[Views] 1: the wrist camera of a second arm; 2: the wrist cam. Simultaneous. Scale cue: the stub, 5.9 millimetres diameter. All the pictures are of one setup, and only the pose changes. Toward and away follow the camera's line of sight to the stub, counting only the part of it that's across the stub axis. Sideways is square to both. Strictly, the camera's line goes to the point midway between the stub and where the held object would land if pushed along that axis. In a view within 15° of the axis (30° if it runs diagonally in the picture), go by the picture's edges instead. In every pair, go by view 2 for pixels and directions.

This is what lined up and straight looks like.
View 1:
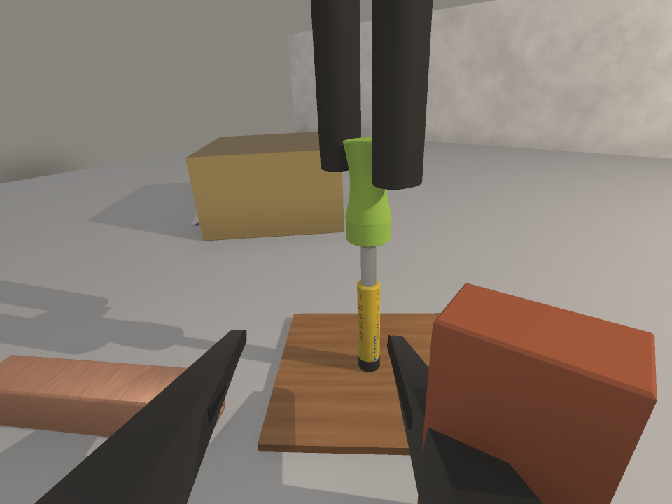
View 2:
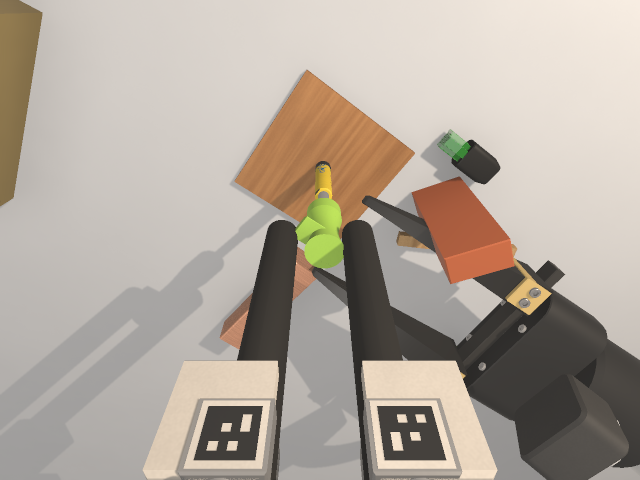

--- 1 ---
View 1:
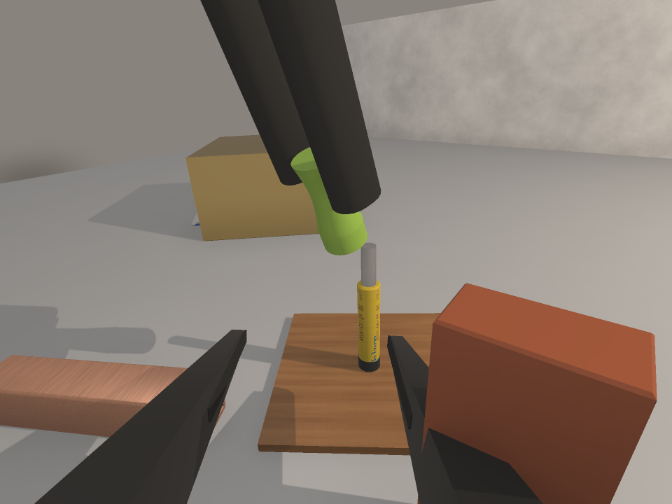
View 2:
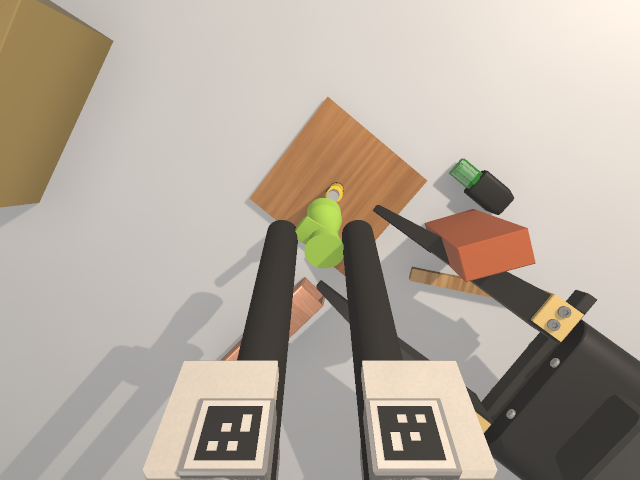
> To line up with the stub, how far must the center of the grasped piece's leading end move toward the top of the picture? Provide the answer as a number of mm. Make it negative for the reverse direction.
8
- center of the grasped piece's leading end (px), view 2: (323, 212)

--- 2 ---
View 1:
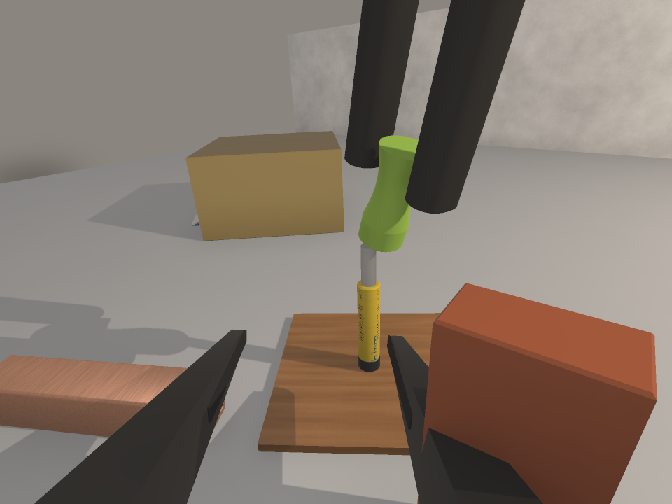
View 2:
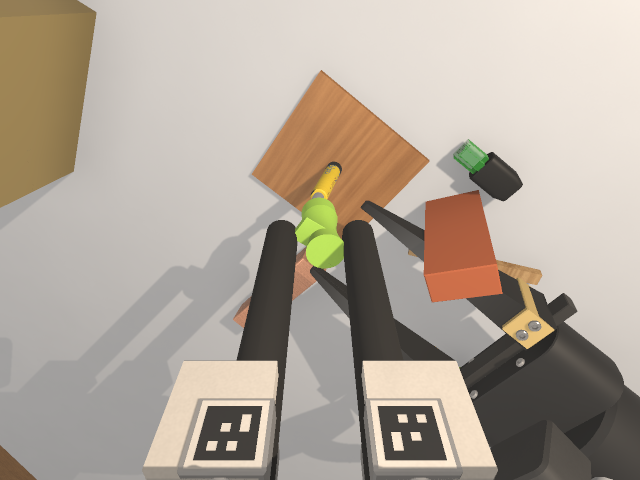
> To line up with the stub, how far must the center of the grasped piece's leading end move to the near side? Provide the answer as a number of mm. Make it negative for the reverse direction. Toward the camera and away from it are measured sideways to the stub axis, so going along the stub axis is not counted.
-4
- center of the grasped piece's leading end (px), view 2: (318, 212)

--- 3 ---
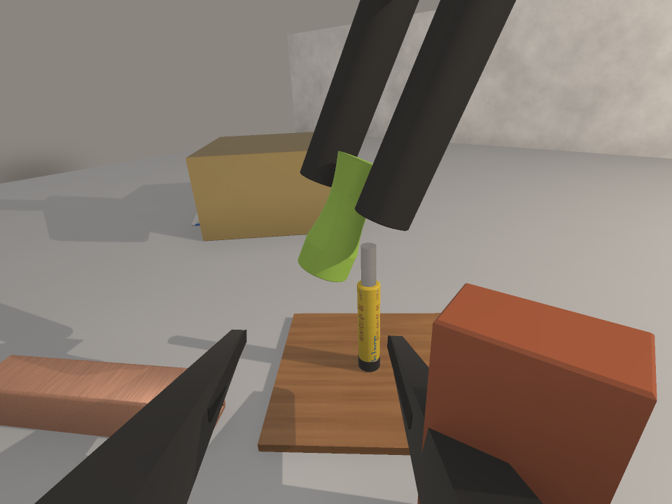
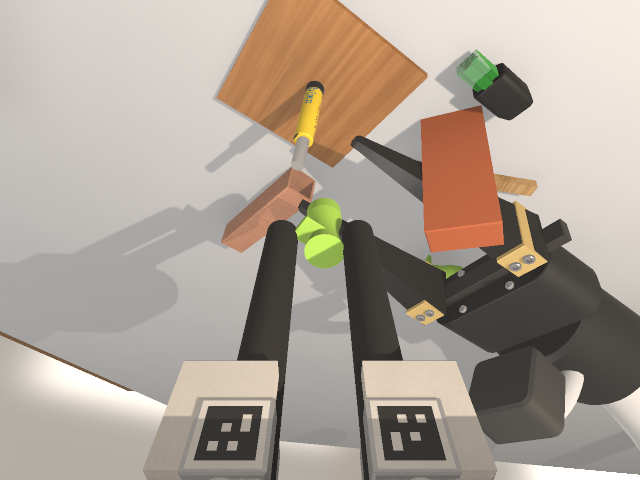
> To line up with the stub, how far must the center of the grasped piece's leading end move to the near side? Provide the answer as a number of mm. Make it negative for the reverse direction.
25
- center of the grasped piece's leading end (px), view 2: (323, 212)

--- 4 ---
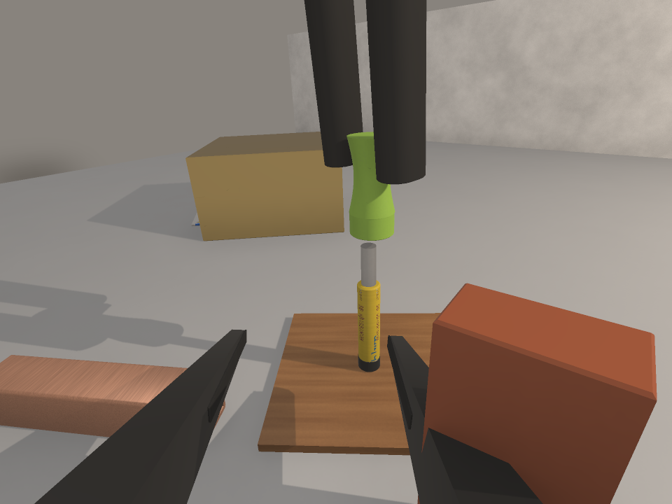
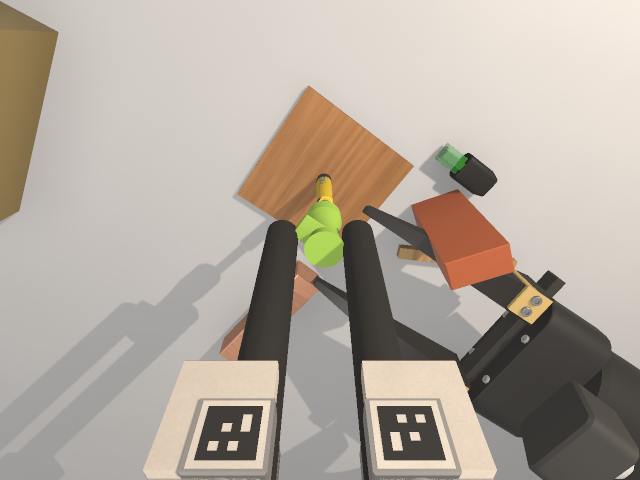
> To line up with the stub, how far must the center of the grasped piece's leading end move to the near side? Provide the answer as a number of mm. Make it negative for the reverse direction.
-2
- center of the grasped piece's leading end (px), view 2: (323, 216)

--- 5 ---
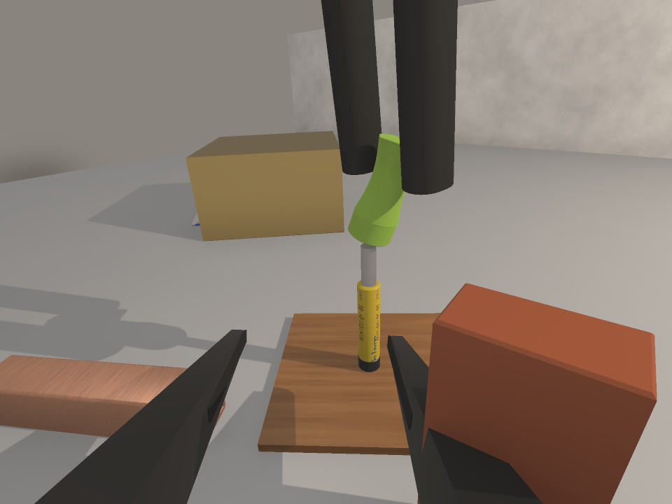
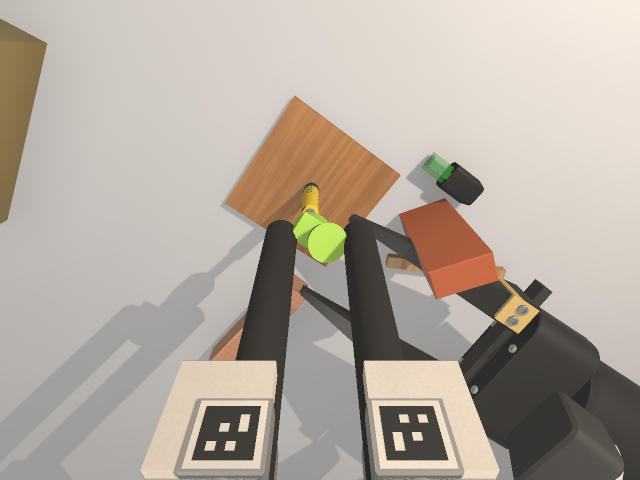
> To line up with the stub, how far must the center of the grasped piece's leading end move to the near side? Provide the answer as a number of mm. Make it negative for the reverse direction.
0
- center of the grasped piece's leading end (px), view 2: (308, 228)
